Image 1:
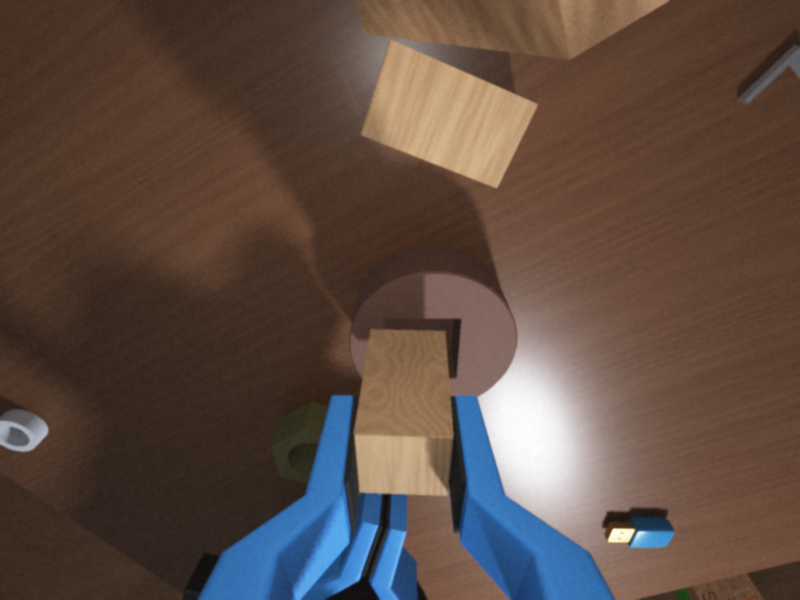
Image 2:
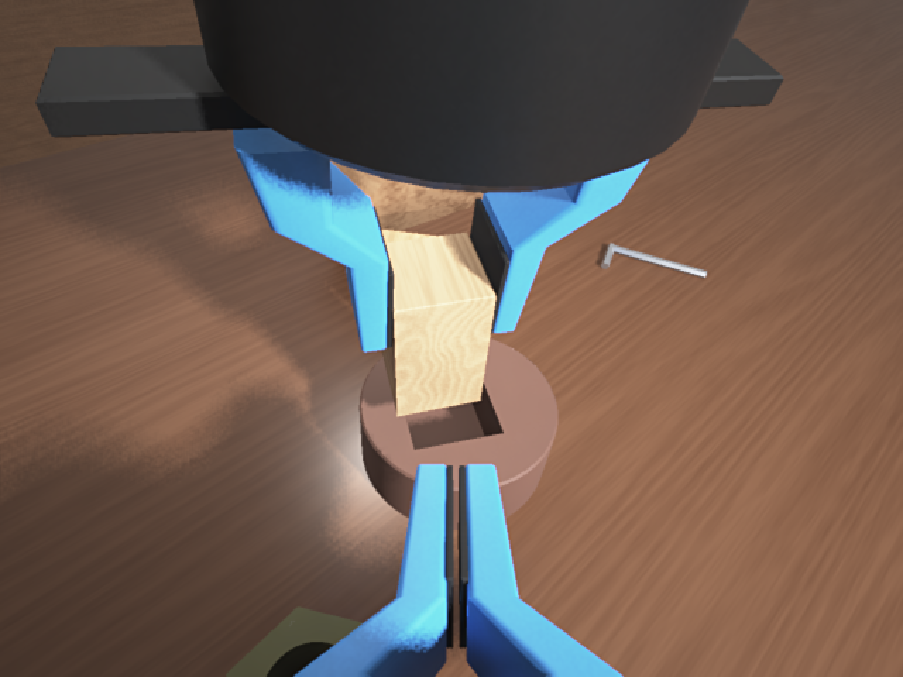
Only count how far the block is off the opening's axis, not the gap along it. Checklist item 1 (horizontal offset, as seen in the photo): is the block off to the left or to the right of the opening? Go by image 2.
Left
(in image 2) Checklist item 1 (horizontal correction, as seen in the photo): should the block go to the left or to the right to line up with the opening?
Right
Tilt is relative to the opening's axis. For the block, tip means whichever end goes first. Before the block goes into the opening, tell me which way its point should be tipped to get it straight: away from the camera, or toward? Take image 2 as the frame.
Toward
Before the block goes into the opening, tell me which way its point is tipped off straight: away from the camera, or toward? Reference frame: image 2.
Away
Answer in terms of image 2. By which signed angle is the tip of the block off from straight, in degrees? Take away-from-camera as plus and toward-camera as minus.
+3.8°
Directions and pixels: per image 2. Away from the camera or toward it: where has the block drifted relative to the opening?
Away from it
